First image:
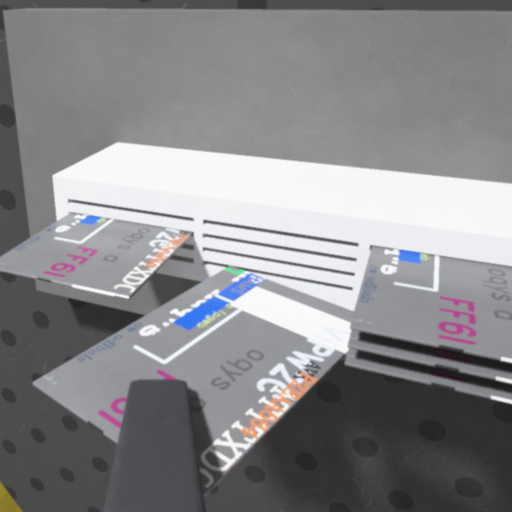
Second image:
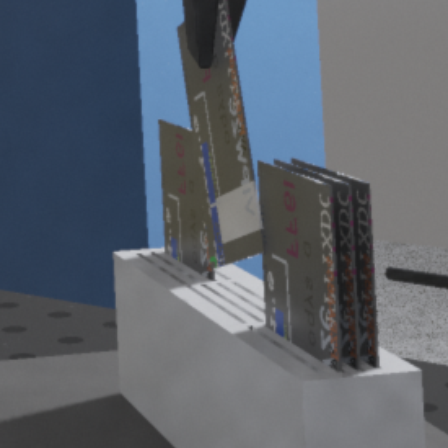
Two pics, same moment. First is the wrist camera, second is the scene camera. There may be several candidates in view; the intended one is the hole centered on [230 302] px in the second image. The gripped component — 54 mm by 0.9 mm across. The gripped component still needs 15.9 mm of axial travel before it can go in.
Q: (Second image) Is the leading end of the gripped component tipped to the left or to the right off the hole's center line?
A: right

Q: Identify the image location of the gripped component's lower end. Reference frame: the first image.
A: (297, 291)

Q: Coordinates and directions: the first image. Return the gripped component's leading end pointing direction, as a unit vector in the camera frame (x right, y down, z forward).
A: [0.66, -0.31, 0.69]

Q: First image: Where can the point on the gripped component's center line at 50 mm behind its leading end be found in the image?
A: (203, 361)

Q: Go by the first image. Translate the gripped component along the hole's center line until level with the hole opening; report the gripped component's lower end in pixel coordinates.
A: (307, 270)

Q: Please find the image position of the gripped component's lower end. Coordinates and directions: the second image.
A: (237, 261)

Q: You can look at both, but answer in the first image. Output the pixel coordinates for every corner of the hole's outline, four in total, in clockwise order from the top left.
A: (203, 246), (354, 272), (353, 278), (203, 251)

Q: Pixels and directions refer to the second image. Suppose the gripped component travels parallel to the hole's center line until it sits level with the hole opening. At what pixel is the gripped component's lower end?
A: (240, 310)

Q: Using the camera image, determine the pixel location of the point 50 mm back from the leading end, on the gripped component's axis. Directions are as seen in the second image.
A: (215, 110)

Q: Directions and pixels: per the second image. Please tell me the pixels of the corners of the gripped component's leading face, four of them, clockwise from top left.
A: (212, 269), (262, 252), (265, 252), (215, 269)

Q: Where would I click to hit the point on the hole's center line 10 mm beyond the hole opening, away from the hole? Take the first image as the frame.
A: (267, 273)

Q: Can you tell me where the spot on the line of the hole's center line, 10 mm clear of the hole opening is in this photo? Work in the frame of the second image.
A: (229, 272)

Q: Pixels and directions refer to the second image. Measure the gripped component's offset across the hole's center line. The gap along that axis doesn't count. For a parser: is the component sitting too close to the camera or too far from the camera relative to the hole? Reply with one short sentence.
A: It is too close to the camera.

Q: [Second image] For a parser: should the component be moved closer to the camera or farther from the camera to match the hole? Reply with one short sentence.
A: It should be moved farther from the camera.

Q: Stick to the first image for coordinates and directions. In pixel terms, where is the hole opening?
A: (274, 261)

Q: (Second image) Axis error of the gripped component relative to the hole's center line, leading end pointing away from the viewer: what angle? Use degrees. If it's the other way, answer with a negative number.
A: -16
